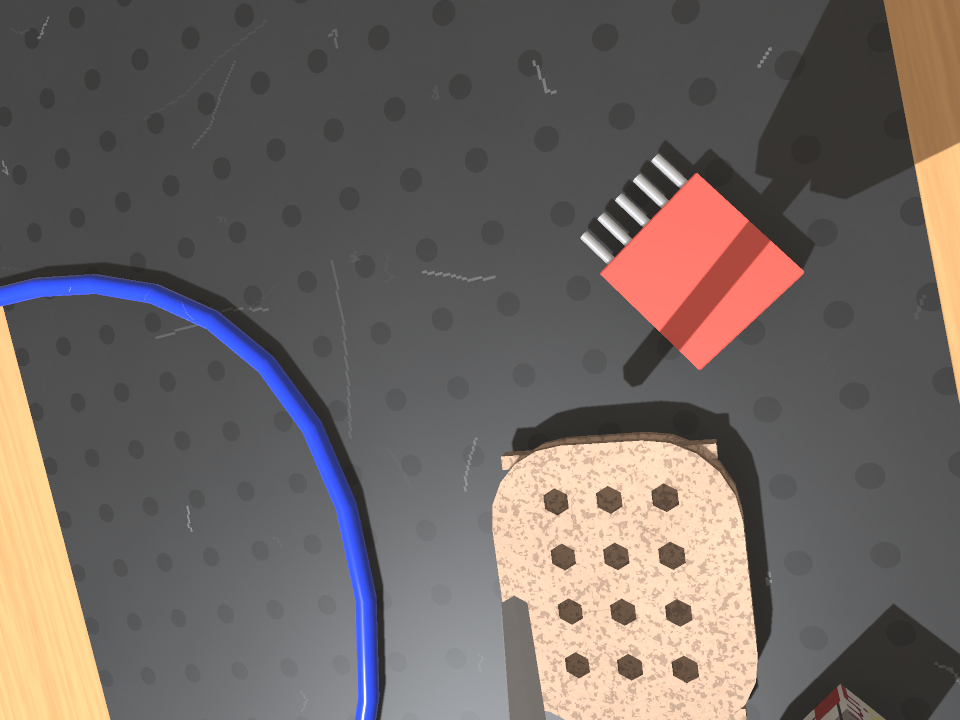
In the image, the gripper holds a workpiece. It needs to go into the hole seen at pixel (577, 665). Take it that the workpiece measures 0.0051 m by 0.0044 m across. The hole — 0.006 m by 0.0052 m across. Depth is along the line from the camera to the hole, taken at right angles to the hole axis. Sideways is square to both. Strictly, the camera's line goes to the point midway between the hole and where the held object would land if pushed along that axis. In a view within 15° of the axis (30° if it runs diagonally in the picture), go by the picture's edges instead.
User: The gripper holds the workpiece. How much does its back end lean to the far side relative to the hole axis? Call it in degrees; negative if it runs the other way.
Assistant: -11

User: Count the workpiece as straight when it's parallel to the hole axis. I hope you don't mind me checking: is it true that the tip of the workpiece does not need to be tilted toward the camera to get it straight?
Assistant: No

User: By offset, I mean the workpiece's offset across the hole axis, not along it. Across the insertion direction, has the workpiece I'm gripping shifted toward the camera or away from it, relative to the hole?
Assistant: It has shifted toward the camera.

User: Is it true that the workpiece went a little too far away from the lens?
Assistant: No
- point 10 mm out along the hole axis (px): (567, 690)
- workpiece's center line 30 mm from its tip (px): (524, 703)
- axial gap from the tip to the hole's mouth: 33.3 mm
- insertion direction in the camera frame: [0.32, -0.13, 0.94]

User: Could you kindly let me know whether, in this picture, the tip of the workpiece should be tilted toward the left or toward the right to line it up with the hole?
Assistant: The tip should be tilted toward the right.

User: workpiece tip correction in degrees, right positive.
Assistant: 16

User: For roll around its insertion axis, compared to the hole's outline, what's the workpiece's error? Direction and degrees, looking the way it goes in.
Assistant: Clockwise 8°

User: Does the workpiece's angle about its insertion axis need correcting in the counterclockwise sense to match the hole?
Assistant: Yes.
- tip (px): (514, 609)
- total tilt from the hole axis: 19°
